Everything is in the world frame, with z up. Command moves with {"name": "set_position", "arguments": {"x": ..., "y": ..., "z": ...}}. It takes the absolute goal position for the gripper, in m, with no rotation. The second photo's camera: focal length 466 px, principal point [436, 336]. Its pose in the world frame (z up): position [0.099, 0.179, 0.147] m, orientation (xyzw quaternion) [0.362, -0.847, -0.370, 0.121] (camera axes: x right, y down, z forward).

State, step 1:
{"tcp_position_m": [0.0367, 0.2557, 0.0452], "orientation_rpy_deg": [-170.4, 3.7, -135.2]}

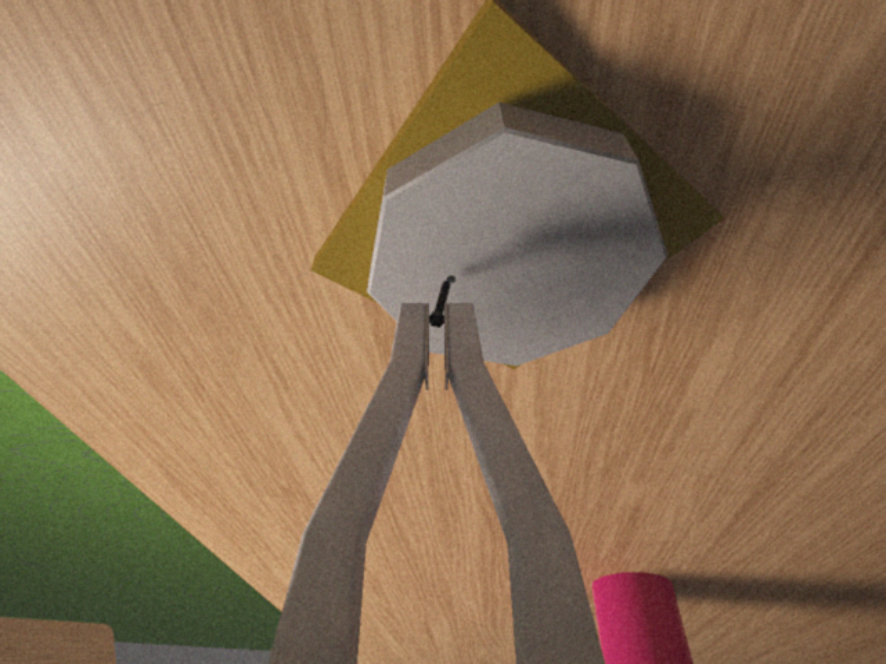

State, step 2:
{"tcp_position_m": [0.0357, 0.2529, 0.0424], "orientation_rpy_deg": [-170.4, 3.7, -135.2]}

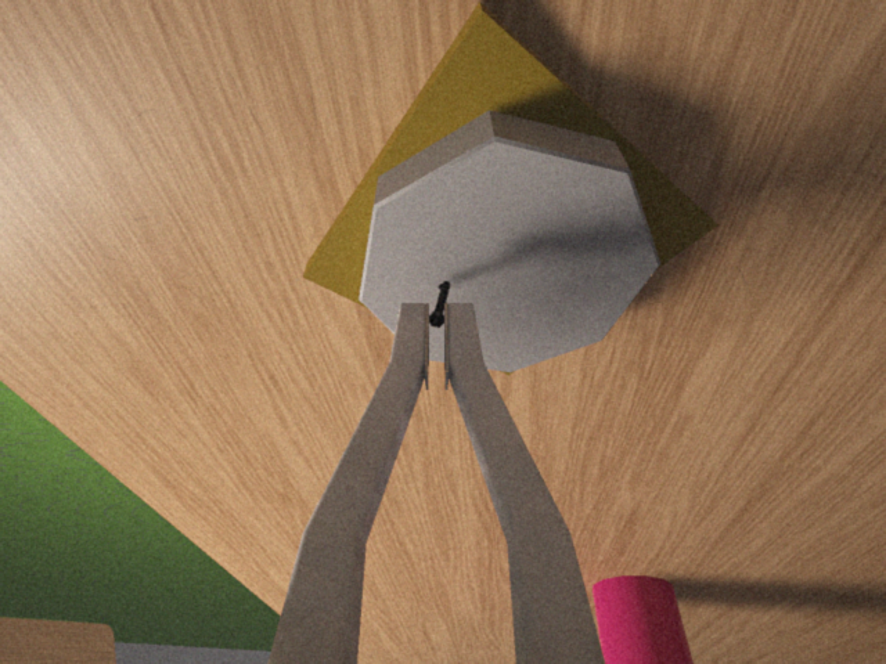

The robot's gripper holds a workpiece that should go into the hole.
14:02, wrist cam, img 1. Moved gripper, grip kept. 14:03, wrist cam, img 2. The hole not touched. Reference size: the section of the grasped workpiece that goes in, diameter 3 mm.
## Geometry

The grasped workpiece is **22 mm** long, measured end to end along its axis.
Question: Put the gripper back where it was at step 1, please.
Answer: {"name": "set_position", "arguments": {"x": 0.0367, "y": 0.2557, "z": 0.0452}}

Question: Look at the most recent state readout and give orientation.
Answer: [-170.4, 3.7, -135.2]

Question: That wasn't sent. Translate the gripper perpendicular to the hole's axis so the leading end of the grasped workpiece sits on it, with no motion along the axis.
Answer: {"name": "set_position", "arguments": {"x": 0.0347, "y": 0.2554, "z": 0.0423}}
